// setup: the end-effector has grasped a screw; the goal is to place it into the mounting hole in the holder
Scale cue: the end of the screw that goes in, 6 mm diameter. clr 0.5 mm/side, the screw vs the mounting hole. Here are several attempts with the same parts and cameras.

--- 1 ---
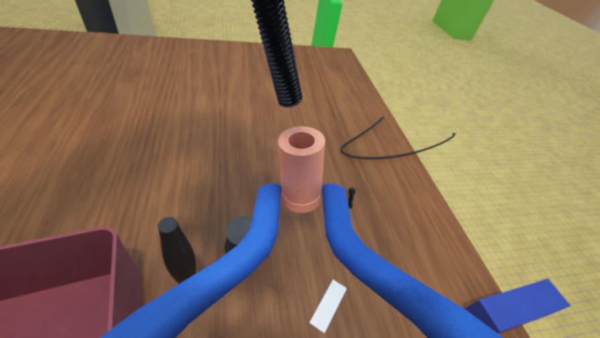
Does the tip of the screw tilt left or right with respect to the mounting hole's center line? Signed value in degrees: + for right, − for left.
9

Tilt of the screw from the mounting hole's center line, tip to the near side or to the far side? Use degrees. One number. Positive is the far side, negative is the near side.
5

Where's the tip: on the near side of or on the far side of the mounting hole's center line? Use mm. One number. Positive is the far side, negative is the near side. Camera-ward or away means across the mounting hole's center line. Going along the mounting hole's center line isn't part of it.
-1

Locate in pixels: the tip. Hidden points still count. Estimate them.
[290, 100]

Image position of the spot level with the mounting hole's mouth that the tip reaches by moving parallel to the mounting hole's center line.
[291, 141]

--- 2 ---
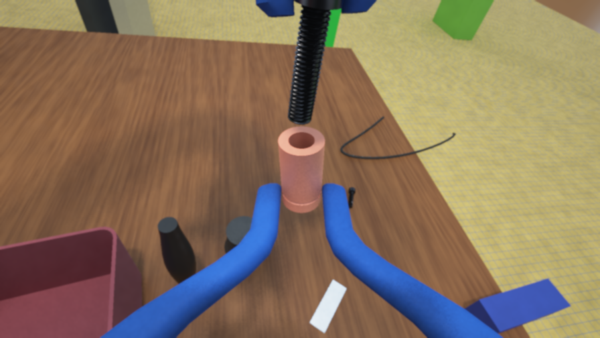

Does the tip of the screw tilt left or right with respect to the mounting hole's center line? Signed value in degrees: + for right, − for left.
-8

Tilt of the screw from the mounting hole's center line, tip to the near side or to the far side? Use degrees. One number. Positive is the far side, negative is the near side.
-2

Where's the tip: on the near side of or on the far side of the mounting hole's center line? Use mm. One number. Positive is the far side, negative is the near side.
-1

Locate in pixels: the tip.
[299, 118]

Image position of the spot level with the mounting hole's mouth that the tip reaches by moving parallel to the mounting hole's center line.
[299, 143]

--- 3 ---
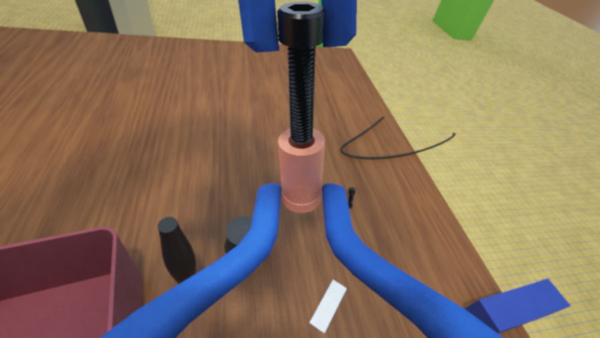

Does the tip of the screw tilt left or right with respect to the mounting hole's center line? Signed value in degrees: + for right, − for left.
0

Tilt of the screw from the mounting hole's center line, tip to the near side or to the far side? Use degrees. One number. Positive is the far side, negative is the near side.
0

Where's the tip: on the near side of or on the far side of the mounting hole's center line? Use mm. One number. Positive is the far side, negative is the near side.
0

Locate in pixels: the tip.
[301, 137]

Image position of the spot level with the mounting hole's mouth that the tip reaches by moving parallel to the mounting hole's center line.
[301, 140]

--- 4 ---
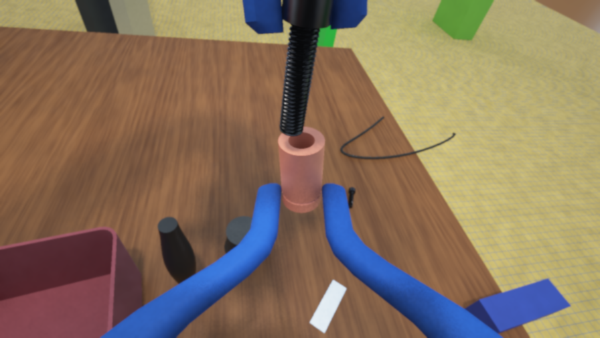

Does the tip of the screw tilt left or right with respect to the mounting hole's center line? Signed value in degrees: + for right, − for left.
-8

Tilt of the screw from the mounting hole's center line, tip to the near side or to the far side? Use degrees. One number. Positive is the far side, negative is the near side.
-1

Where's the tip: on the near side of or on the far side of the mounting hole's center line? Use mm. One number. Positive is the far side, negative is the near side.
-3

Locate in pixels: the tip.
[291, 129]

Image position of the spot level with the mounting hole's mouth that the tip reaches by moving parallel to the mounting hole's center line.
[291, 146]

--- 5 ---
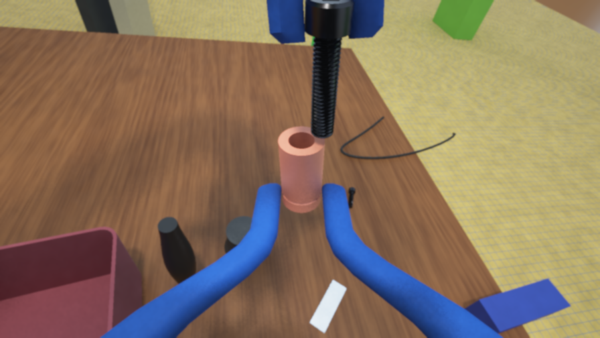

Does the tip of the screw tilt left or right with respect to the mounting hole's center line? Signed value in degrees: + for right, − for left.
0

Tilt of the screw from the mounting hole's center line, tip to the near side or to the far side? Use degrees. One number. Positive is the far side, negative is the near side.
0

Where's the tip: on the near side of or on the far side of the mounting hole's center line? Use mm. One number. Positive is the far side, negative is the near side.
1

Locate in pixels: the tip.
[322, 132]

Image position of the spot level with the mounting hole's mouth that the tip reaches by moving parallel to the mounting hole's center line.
[321, 139]

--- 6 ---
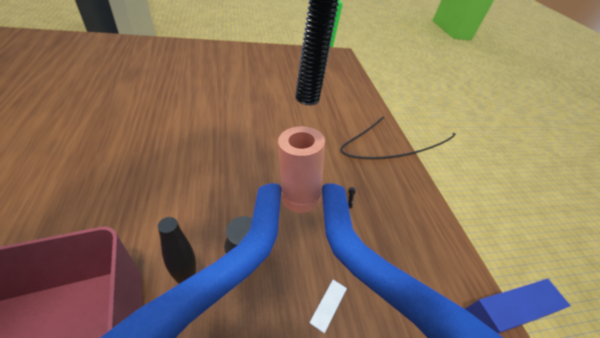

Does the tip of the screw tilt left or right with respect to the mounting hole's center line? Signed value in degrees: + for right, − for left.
-8

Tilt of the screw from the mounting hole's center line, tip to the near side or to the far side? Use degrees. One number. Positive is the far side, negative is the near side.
-2

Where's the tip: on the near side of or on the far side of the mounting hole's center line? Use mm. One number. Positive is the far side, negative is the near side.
0

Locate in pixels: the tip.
[307, 99]

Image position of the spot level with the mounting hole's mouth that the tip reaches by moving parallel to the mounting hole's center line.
[306, 139]

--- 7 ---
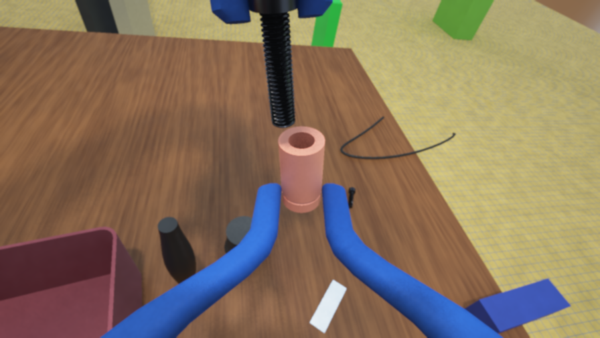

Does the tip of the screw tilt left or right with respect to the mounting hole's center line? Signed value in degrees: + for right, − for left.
2

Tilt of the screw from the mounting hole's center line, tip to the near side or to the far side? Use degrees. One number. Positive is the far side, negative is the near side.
-4

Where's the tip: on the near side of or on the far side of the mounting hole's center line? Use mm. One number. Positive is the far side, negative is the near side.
-1

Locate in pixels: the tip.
[283, 122]

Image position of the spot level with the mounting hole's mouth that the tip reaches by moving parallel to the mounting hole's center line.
[284, 142]
